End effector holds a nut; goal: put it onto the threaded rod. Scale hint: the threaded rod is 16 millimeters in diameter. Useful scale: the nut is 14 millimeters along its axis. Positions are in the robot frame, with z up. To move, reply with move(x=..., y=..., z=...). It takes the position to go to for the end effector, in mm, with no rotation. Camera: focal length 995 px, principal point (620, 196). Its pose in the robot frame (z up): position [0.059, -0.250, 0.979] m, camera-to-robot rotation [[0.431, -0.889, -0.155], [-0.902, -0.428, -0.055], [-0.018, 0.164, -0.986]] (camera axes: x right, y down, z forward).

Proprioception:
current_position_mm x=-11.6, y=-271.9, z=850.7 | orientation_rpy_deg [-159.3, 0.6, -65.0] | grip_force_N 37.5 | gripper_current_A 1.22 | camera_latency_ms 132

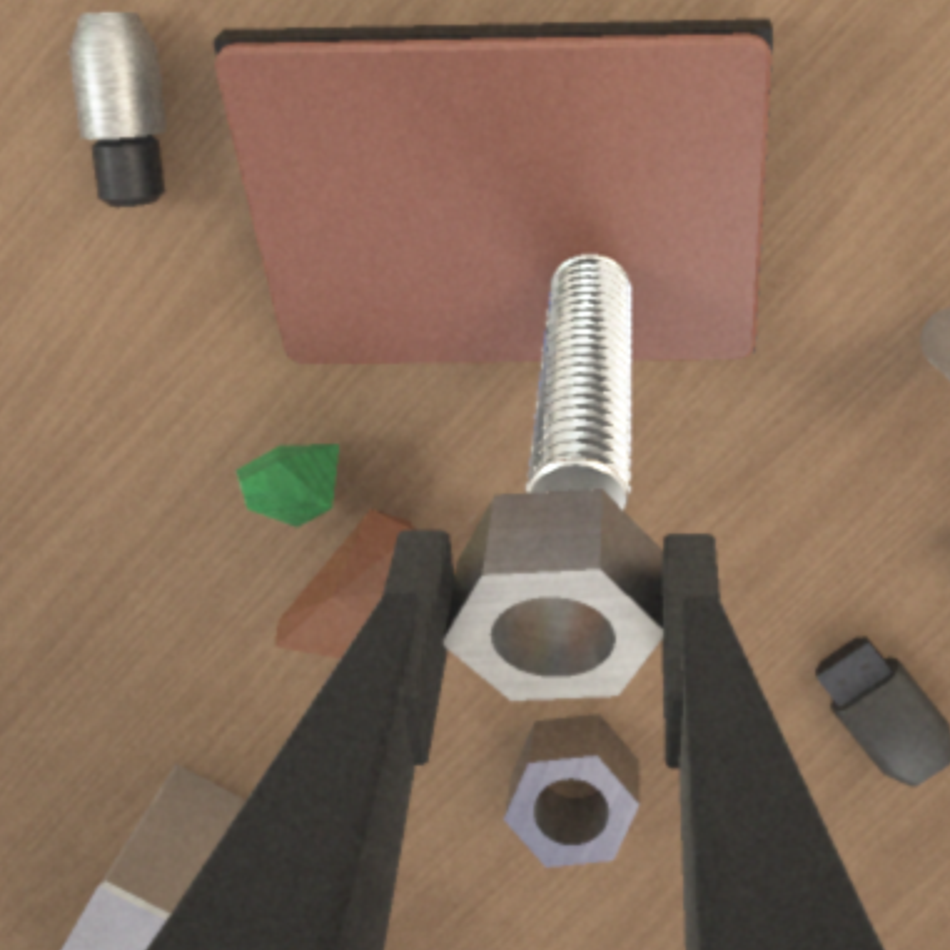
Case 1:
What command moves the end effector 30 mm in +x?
move(x=18.4, y=-271.9, z=850.7)

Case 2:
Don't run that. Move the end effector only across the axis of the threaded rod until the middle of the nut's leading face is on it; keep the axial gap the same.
move(x=-10.1, y=-273.5, z=850.9)
